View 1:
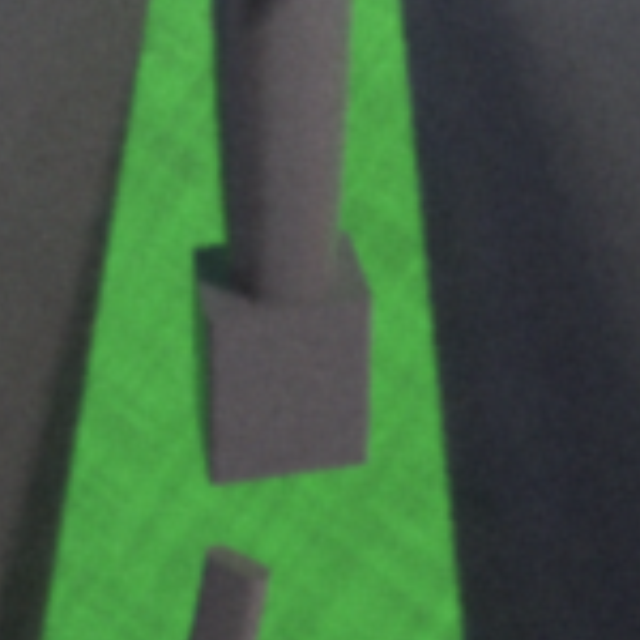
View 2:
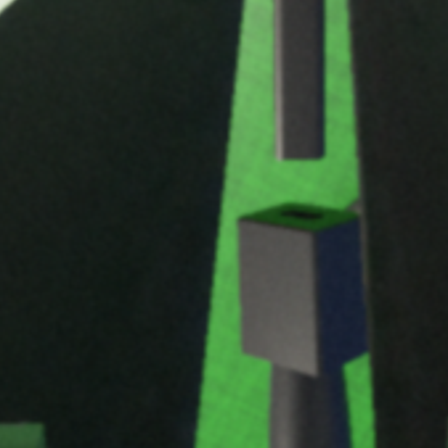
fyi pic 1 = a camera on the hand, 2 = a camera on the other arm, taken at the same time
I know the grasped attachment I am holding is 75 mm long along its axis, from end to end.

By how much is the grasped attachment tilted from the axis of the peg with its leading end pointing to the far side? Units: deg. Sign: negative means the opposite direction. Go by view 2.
17.6
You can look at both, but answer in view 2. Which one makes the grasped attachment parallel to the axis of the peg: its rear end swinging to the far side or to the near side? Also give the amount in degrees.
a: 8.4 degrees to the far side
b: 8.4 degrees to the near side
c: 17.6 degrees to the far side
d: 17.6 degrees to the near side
c
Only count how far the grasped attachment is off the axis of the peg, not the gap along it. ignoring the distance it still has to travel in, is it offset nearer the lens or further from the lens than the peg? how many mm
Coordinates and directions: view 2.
further from the lens, 3.0 mm
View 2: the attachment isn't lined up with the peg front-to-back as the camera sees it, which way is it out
back, away from the camera
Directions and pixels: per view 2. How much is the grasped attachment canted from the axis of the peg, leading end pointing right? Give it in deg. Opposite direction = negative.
-1.9
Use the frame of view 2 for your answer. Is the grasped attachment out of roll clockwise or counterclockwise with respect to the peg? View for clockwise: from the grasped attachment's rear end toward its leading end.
Counterclockwise
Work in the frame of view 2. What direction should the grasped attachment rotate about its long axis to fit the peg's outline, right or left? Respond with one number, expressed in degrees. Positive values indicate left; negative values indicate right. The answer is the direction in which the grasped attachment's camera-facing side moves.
-41.9
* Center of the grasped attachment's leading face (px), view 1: [280, 437]
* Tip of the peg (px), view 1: [238, 561]
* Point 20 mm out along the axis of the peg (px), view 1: [289, 309]
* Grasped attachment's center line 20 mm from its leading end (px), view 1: [280, 212]
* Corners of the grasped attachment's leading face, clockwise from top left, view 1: [192, 407], [345, 387], [371, 467], [208, 490]
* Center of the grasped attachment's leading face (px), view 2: [301, 214]
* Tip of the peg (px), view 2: [300, 155]
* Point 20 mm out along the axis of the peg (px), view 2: [301, 318]
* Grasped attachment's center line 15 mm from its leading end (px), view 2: [306, 352]
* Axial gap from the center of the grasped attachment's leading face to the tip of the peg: 8.9 mm
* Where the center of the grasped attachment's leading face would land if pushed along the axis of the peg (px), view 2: [300, 142]
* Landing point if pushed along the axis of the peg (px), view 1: [257, 546]
